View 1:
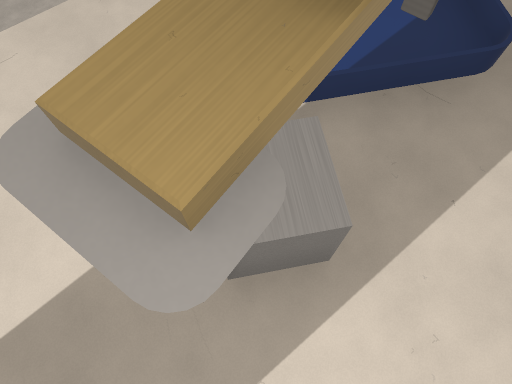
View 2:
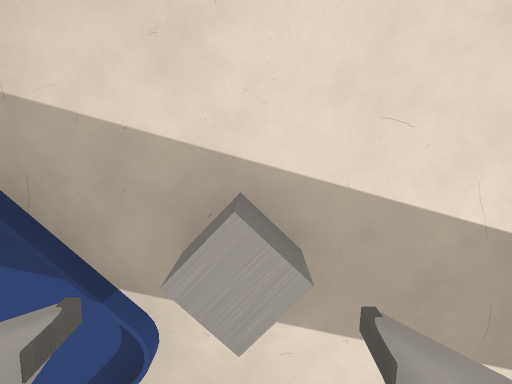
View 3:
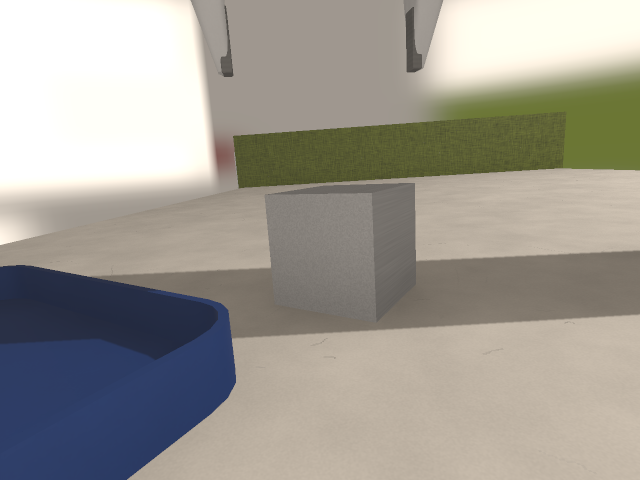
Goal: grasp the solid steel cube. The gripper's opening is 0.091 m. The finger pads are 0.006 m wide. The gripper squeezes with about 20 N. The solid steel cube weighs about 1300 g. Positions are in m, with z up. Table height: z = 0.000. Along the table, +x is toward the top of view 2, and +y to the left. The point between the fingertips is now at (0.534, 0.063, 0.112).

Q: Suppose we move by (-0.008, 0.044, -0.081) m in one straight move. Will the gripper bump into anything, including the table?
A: Yes.
